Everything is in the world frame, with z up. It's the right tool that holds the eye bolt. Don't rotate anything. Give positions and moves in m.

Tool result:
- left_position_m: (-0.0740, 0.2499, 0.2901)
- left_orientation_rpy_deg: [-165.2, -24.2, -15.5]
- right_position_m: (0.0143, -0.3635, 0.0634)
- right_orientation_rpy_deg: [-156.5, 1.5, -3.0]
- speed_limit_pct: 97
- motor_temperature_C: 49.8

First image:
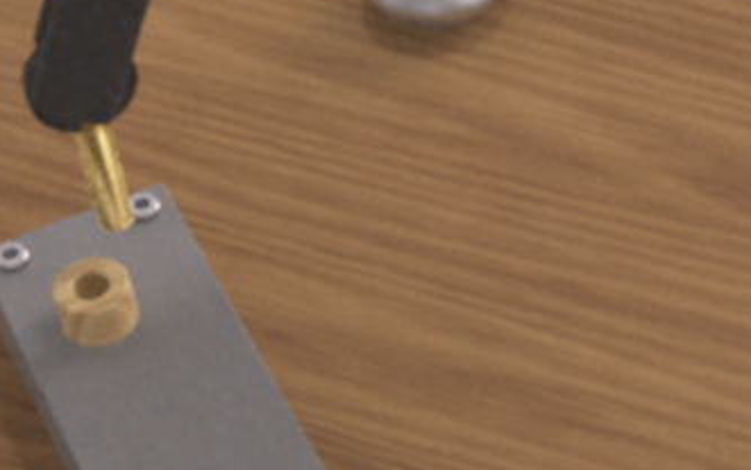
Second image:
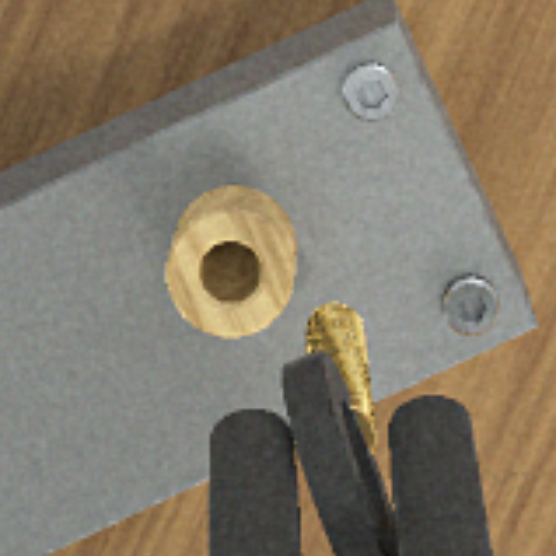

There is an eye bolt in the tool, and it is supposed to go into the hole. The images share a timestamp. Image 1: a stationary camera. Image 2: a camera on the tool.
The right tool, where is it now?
(0.0143, -0.3635, 0.0634)

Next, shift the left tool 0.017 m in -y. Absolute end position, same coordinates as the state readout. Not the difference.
(-0.0740, 0.2329, 0.2901)
